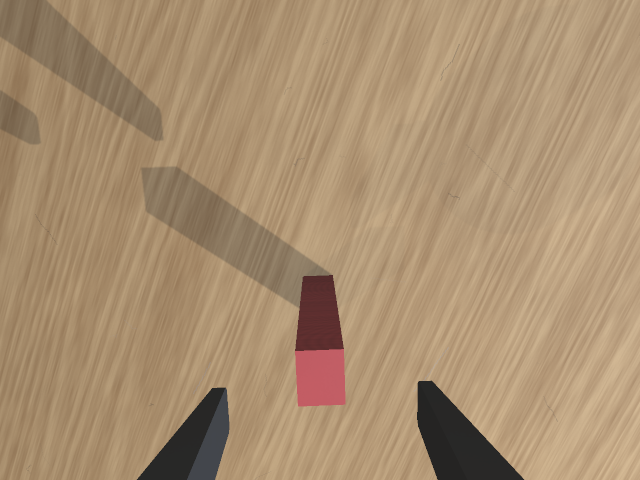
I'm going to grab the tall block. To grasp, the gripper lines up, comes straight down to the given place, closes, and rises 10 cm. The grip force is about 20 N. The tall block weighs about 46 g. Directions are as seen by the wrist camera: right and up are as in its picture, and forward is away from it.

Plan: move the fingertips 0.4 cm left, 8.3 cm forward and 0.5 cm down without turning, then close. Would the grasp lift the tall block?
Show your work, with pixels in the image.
Open fingertips: (254, 355) and (372, 351)
Their height above the table: 6.5 cm
Way in: clear.
The fingers overlap it by 4.6 cm from their tips.
Width at the pads: 2.0 cm
Once gripped, the pads press on it head-on.
Weight: about 46 g
Center of mass: (319, 325), 1.0 cm horizontally from the middle of where it's gripped
The pads can hold that.
Answer: Yes.

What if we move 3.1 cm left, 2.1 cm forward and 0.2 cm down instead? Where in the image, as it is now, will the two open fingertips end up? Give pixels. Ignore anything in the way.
(155, 392) and (319, 387)

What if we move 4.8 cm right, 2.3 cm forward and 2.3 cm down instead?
(371, 445) and (533, 440)

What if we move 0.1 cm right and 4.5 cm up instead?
(232, 266) and (421, 260)
